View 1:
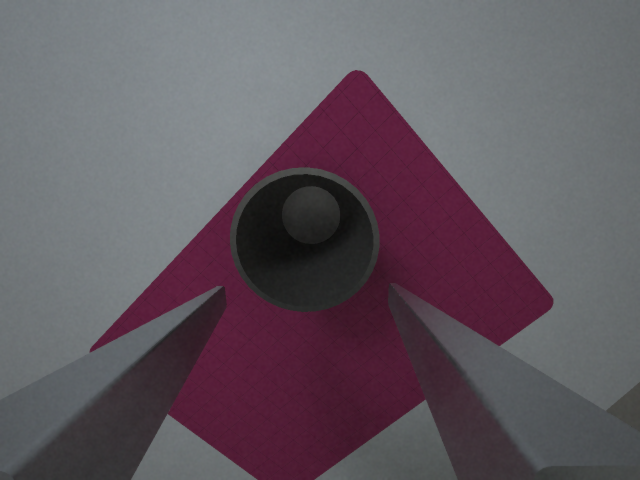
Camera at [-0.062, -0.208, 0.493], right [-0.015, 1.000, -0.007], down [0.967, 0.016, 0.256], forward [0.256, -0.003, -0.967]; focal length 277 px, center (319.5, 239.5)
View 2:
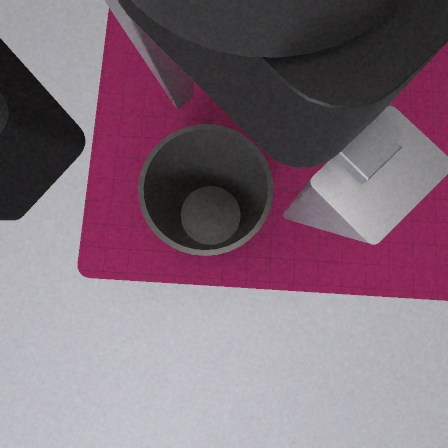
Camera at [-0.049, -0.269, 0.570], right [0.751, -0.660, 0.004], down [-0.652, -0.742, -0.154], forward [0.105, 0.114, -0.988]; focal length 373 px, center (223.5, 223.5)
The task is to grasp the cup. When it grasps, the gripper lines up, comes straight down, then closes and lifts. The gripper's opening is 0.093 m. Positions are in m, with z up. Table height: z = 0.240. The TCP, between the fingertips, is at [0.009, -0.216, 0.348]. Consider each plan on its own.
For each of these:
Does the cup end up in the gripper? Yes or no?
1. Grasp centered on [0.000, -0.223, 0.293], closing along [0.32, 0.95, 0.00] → Yes
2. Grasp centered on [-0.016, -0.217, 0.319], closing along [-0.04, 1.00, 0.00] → Yes
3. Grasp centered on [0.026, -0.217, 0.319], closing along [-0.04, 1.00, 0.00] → No
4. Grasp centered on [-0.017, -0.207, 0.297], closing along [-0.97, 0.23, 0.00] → Yes
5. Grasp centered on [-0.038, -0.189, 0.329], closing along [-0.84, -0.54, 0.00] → No
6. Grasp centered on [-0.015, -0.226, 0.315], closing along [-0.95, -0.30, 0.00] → Yes
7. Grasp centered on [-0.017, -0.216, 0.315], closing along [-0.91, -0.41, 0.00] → Yes
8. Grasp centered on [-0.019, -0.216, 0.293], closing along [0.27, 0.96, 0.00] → Yes
